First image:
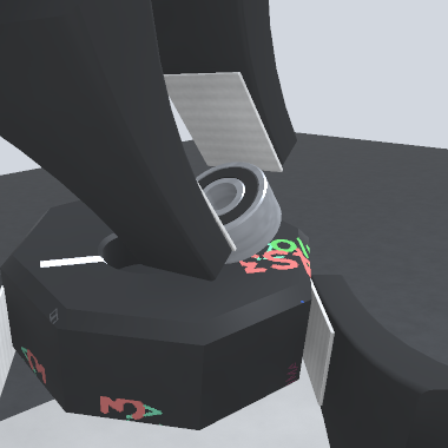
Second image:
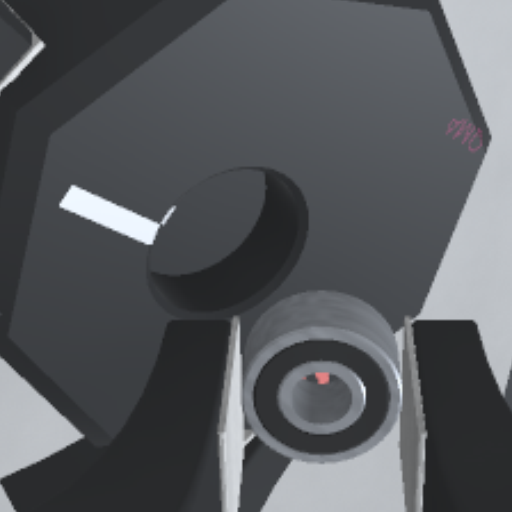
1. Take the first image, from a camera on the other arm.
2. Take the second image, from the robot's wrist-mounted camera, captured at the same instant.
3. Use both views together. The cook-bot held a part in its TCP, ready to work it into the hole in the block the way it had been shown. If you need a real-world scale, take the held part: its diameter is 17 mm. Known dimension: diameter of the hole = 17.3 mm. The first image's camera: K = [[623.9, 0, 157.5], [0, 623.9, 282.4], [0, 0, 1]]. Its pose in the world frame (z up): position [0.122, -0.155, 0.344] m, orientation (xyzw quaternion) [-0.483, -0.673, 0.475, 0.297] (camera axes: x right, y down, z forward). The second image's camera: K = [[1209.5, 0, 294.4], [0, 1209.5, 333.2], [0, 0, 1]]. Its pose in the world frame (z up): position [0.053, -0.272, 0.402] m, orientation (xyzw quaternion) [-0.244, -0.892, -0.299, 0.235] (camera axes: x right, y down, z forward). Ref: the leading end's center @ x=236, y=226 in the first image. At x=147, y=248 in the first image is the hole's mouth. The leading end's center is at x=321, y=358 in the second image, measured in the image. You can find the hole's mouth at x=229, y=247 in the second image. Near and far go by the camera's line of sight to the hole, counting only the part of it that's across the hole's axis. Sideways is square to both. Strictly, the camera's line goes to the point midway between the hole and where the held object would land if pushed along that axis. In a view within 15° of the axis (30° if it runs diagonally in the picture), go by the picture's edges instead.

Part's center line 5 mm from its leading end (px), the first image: x=226, y=208
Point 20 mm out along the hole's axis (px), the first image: x=147, y=146
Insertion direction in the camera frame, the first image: [-0.01, 0.85, 0.52]
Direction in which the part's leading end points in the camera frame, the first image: [0.45, 0.58, 0.69]
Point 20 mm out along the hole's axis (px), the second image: x=328, y=360
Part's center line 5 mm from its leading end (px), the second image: x=321, y=382
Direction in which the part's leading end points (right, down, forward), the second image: [0.02, -0.49, 0.87]
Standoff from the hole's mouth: 5.8 mm
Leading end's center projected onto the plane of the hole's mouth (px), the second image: x=295, y=328
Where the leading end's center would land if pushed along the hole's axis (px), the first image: x=234, y=254
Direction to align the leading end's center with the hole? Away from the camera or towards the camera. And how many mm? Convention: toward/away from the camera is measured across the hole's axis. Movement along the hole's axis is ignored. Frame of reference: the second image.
16.4 mm towards
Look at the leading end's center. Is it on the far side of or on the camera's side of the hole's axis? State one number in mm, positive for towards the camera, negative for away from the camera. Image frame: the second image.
-16.4
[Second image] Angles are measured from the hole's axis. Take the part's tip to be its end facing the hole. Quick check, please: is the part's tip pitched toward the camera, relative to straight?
No
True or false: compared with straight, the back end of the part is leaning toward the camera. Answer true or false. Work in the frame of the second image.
true
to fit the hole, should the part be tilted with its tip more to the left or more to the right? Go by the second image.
left
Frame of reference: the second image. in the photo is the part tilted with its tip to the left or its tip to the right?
right
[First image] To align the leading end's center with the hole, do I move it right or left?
Left
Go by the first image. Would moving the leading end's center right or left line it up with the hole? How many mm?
16.4 mm left
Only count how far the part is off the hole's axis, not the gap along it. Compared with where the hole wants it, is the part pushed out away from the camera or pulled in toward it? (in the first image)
Pulled in
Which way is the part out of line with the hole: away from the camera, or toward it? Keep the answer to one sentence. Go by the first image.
It is out of line toward the camera.
